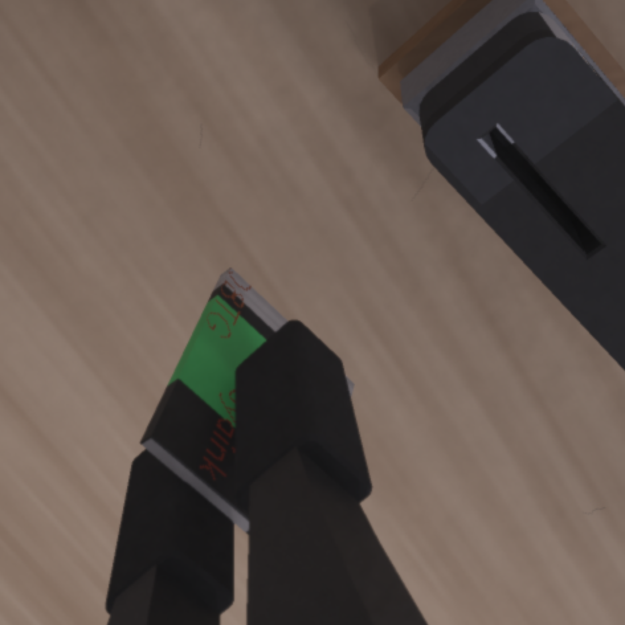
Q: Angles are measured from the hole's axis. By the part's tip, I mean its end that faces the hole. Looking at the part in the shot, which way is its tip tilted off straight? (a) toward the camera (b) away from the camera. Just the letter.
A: a

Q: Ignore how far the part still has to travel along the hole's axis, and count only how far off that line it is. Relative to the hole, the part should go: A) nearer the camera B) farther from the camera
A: A

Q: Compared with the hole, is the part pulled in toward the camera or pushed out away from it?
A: Pushed out

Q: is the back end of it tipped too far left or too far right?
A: left

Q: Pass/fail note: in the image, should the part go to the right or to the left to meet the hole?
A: To the right

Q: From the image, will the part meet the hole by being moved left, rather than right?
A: No
